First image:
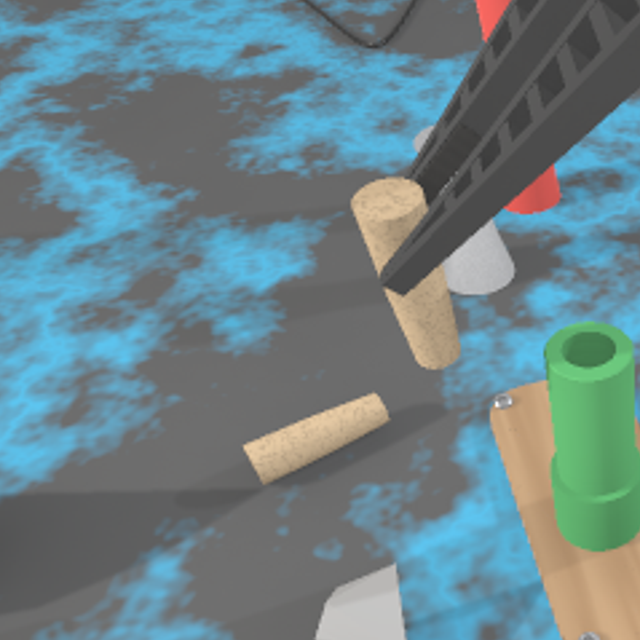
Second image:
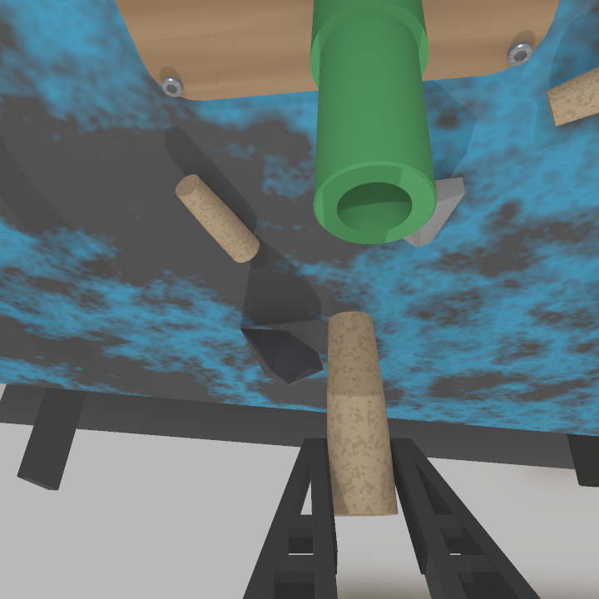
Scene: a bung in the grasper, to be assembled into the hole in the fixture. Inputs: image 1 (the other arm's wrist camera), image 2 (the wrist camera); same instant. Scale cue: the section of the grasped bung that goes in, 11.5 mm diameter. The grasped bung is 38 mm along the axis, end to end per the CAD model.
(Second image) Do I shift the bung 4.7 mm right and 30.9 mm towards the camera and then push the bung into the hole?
Not yet. Swing the bung's tail end 3° left and 3° towards the camera, pivoting on its tip. Then make that move, and push it straight in.
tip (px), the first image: (438, 352)
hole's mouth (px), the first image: (588, 349)
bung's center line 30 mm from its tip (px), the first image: (399, 235)
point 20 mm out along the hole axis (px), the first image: (583, 273)
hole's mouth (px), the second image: (374, 209)
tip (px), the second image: (350, 320)
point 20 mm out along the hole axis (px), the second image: (378, 319)
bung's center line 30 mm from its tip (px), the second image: (360, 468)
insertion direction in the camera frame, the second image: [0.05, -0.86, 0.50]
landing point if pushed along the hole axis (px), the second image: (350, 304)
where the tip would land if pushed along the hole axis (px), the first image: (441, 366)

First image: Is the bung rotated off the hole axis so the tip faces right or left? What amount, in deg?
right, 3°

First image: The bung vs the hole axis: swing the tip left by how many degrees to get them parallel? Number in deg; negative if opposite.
3
